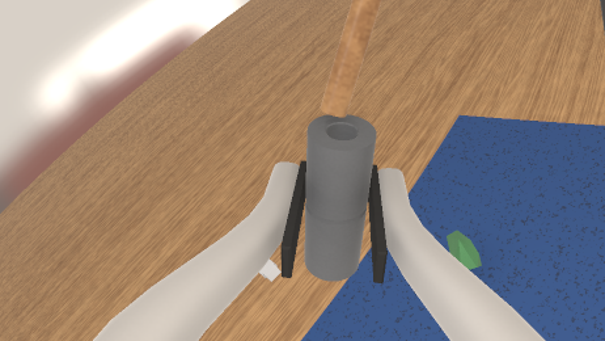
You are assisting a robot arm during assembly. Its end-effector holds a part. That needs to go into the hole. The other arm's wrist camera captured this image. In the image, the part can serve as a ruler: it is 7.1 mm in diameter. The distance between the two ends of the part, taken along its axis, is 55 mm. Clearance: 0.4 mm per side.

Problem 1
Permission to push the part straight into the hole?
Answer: No. Swing the part's tail end 12 deg to the left and 14 deg nearer to the camera, pivoting on its leading end. Shift the part 2.6 mm to the right and 6.4 mm nearer to the camera. Then slide it straight in.

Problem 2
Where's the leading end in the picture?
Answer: (333,111)

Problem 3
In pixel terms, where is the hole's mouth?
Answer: (342,131)

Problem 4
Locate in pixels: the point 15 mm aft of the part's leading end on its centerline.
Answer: (349,56)

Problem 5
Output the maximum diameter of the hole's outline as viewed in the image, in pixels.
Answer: 32

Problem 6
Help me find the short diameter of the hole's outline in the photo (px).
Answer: 17

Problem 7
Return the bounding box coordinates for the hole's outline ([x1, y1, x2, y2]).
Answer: [326, 122, 357, 139]

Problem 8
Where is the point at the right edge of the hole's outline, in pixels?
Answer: (357,132)

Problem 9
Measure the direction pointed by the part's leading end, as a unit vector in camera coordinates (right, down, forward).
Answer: [-0.29, 0.94, 0.19]

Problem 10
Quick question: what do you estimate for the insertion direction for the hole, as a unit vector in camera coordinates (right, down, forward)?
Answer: [-0.08, 0.90, 0.43]

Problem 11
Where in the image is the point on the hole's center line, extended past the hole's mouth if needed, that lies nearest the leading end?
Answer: (342,125)
